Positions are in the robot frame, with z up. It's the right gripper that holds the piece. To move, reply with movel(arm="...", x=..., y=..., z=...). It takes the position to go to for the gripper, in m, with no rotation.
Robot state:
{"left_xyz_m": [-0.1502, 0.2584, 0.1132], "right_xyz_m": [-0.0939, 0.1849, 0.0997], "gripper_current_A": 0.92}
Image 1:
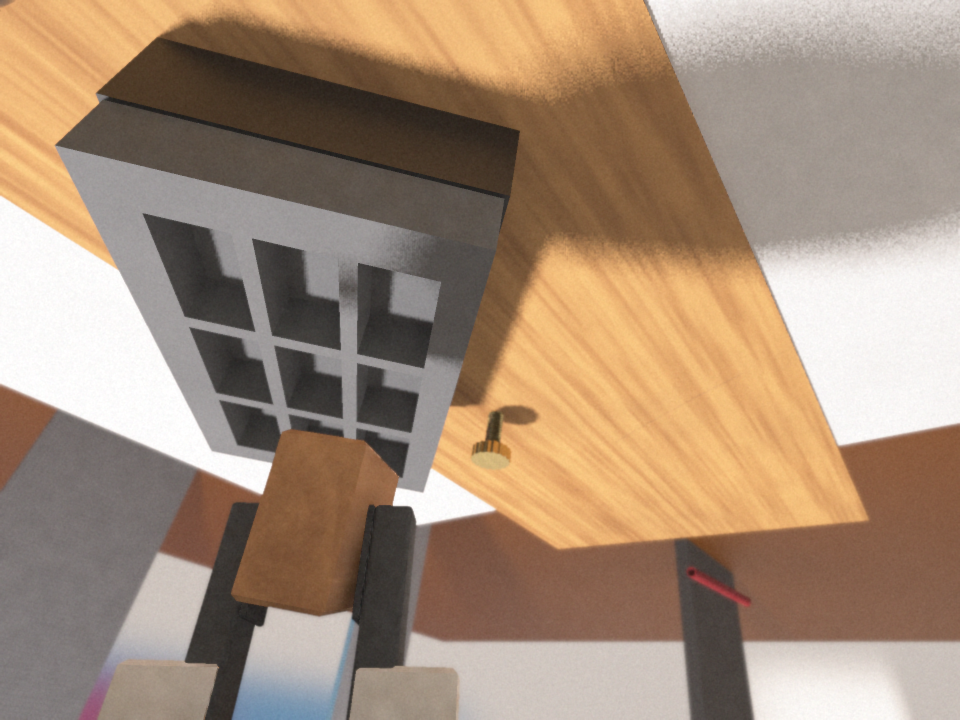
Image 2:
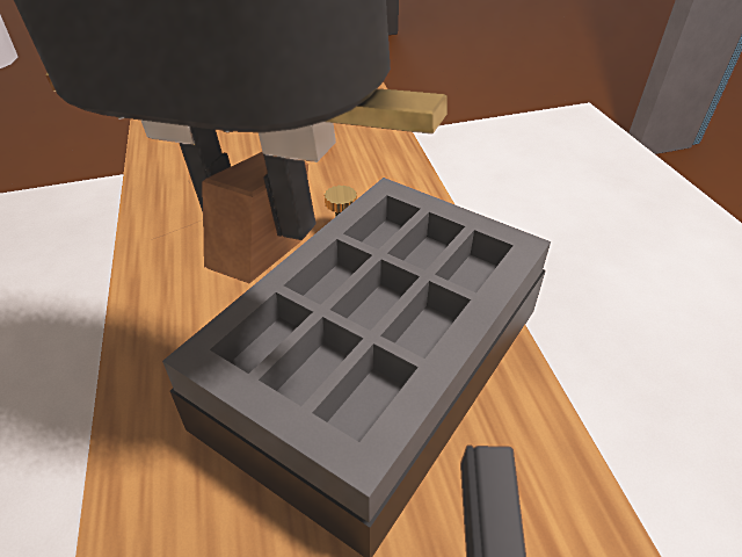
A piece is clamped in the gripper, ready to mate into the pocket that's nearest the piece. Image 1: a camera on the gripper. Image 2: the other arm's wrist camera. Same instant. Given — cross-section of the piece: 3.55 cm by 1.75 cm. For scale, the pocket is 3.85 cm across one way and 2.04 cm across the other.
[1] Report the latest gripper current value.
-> 0.92 A
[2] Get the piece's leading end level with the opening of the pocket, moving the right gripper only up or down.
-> movel(arm="right", x=-0.0939, y=0.1849, z=0.0606)
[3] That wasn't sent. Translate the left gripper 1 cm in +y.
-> movel(arm="left", x=-0.1502, y=0.2684, z=0.1132)
